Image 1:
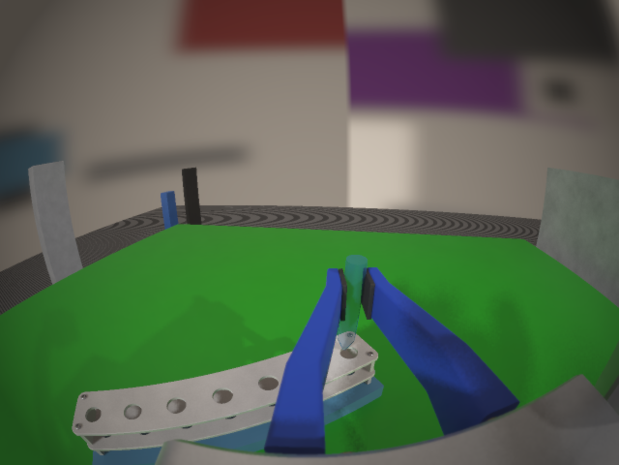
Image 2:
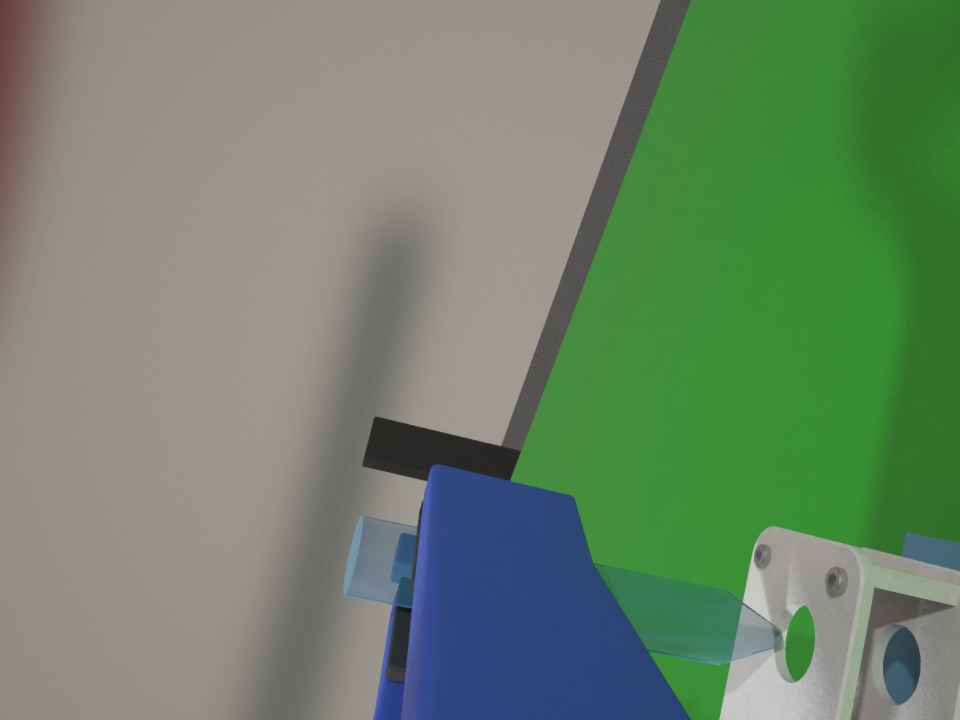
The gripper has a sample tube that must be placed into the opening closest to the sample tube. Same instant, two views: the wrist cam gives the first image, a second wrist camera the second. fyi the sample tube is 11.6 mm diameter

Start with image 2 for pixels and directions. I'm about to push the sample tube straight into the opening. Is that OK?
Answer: Not yet. Swing the sample tube's back end 6 degrees to the far side, pivoting on its tip. Shift the sample tube 5 mm to the near side. Then slide it straight in.
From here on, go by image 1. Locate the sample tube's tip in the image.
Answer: x=344, y=348
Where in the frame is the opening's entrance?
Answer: x=348, y=352
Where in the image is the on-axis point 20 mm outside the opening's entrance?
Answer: x=351, y=330
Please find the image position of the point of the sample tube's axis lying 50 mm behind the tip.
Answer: x=353, y=289
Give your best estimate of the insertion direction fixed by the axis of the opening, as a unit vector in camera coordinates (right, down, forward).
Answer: [0.01, 0.96, 0.29]
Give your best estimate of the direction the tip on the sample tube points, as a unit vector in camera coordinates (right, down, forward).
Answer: [-0.02, 0.93, 0.38]
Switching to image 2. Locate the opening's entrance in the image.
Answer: x=793, y=641
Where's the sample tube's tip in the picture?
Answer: x=777, y=638
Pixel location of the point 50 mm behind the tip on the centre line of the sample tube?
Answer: x=481, y=580
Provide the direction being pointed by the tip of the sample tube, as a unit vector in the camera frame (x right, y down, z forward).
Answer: [0.95, 0.24, 0.20]
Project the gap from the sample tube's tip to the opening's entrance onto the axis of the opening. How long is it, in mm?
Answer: 0 mm
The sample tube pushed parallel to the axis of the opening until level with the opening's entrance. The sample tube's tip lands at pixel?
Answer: x=779, y=638
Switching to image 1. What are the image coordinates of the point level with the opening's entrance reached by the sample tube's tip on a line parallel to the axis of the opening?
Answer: x=344, y=349
